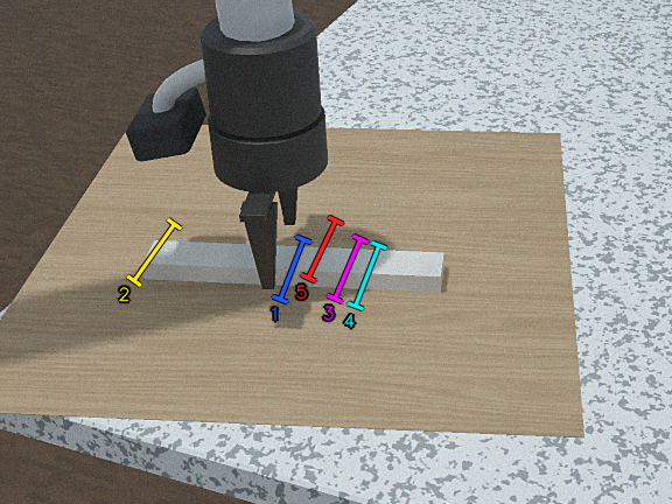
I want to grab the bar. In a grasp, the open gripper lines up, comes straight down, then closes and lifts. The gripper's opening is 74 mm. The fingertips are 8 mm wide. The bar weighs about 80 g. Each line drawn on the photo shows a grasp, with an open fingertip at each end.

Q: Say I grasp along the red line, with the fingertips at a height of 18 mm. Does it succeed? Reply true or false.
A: false
